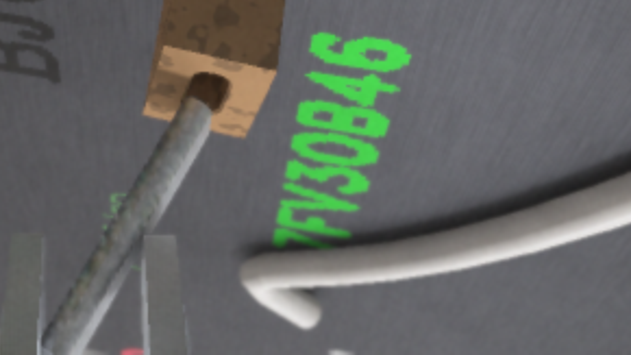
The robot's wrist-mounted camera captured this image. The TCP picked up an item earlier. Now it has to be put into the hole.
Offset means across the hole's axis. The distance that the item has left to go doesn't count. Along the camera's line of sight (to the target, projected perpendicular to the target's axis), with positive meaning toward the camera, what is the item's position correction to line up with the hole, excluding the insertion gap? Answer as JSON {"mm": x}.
{"mm": 3}

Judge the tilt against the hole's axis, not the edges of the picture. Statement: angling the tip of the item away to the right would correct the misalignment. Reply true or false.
false

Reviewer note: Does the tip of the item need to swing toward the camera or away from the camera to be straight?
The tip needs to swing 4.1° away from the camera.

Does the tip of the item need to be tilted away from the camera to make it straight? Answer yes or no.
yes

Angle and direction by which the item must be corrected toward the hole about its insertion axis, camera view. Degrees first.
5.7° clockwise

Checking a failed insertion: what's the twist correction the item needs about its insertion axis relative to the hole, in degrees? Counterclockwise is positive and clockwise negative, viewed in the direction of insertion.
-5.7°

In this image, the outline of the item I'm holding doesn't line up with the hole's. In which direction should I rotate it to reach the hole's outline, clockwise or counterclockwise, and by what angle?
Clockwise, 5.7°.
